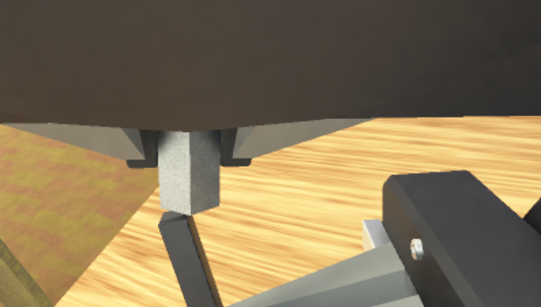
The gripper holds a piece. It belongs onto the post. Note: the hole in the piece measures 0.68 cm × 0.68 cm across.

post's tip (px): (173, 213)
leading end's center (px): (189, 199)
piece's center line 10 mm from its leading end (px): (188, 155)
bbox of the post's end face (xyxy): [159, 206, 186, 221]
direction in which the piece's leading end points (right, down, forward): [0.01, 0.88, 0.47]
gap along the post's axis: 2.4 mm
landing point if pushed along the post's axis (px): (192, 210)
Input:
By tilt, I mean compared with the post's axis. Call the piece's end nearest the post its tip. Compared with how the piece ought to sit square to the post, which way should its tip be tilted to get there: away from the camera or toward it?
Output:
Toward it
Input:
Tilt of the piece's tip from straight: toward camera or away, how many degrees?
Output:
Away, 14°
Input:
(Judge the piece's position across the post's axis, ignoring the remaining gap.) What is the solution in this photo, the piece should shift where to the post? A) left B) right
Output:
A
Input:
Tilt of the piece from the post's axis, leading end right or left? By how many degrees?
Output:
left, 15°
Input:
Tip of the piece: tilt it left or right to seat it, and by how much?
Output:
Right by 15°
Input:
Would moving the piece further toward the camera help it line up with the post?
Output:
No
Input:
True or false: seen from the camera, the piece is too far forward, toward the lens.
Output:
True
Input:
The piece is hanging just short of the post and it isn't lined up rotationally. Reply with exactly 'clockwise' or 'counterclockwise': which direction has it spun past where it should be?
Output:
counterclockwise
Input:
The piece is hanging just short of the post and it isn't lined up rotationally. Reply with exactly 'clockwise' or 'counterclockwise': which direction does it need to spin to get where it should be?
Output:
clockwise
